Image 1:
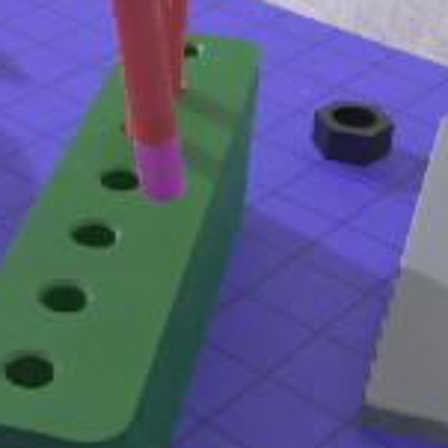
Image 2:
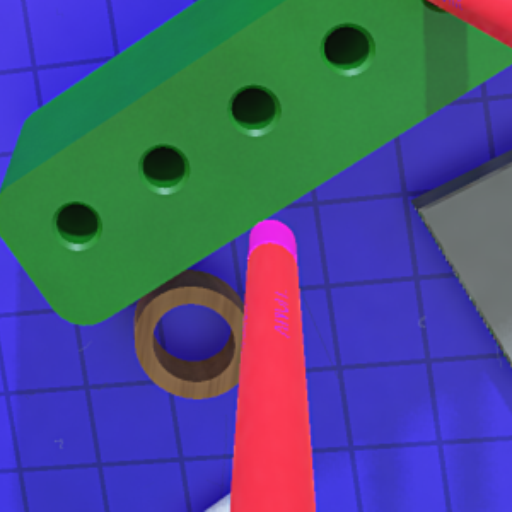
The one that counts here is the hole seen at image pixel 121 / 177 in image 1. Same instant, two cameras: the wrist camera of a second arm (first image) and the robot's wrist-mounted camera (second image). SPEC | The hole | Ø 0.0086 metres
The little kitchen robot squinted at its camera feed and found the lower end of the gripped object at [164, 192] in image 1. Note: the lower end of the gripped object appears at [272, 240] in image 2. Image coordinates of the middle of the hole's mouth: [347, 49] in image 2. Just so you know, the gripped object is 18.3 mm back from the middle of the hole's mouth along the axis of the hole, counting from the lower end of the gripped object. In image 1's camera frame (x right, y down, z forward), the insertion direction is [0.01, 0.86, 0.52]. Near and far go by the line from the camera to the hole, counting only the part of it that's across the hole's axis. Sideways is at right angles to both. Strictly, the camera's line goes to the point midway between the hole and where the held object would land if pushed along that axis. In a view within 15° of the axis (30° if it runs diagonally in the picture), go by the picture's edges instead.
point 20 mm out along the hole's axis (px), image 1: [125, 94]
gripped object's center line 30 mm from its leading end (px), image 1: [141, 46]
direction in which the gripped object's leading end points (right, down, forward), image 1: [0.20, 0.84, 0.51]
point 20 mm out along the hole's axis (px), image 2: [377, 78]
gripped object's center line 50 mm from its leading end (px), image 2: [272, 380]
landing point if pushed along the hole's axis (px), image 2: [257, 197]
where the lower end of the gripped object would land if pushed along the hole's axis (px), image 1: [158, 274]
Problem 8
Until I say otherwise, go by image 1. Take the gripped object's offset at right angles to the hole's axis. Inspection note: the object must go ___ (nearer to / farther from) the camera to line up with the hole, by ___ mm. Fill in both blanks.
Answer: Farther from, 33.6 mm
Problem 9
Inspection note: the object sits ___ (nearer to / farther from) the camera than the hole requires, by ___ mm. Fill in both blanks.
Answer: Nearer to, 33.6 mm
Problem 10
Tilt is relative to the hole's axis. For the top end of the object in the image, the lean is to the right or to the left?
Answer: left
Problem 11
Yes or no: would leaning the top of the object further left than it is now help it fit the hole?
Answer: no
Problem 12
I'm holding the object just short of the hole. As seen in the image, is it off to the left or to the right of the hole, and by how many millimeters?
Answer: To the right, 8.6 mm
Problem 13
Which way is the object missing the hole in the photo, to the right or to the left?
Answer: It's missing it to the right.
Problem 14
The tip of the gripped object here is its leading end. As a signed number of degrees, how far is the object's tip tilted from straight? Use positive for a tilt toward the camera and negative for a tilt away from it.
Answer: -1.6°
